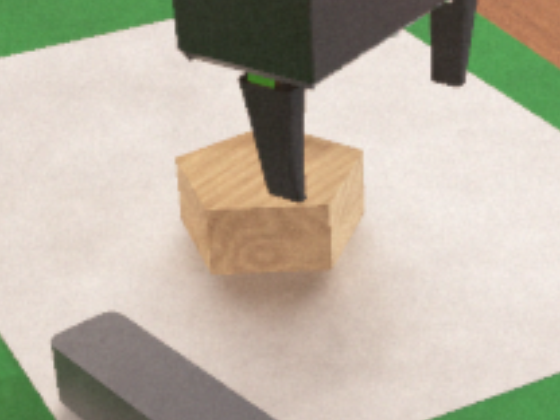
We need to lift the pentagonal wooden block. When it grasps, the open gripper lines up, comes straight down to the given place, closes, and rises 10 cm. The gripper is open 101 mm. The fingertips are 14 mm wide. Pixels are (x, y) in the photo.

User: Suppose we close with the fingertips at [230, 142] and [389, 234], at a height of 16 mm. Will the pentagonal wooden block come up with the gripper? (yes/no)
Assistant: yes
